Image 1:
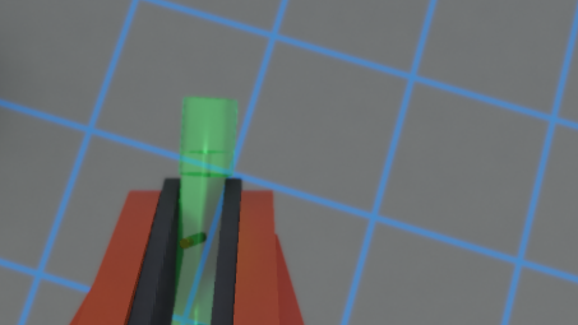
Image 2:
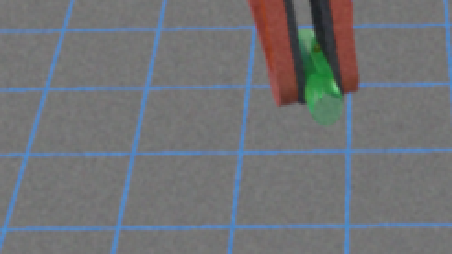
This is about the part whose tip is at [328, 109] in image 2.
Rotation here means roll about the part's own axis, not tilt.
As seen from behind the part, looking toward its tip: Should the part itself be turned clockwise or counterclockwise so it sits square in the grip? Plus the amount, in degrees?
clockwise, 14 degrees
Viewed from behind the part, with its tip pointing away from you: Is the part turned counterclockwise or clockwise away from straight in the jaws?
counterclockwise
